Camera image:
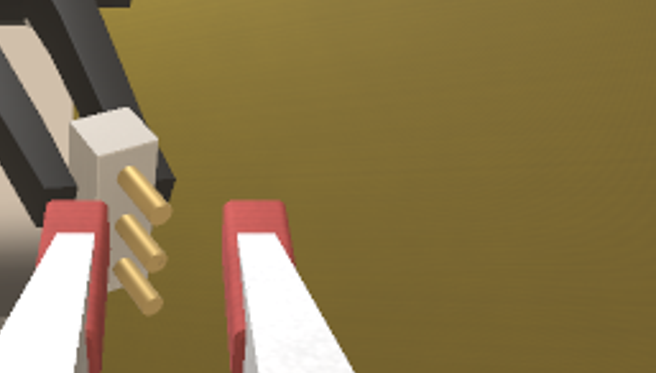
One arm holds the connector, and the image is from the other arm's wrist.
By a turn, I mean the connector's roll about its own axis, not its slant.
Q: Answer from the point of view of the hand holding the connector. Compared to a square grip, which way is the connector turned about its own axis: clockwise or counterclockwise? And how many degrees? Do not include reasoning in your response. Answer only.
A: clockwise, 9 degrees
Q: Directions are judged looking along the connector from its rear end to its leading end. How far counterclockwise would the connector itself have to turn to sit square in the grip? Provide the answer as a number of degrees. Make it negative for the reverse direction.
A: 9
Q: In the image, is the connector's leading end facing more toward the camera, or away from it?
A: toward
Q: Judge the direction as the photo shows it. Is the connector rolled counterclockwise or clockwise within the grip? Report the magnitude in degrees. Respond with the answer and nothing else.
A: counterclockwise, 9 degrees
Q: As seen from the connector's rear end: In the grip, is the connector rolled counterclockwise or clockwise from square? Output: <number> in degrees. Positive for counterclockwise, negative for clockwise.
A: -9
